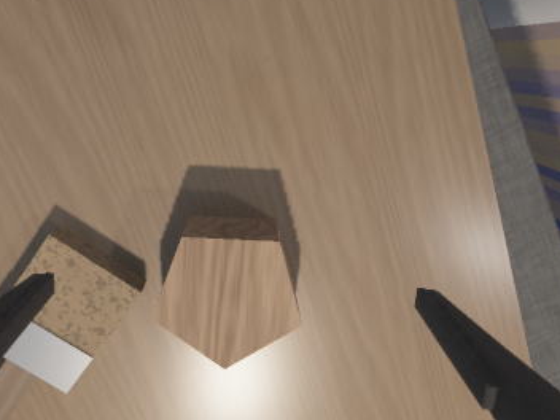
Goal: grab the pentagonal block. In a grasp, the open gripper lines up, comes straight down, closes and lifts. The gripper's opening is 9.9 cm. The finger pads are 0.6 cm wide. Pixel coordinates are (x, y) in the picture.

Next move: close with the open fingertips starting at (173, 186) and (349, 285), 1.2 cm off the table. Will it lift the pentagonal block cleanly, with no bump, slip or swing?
No.
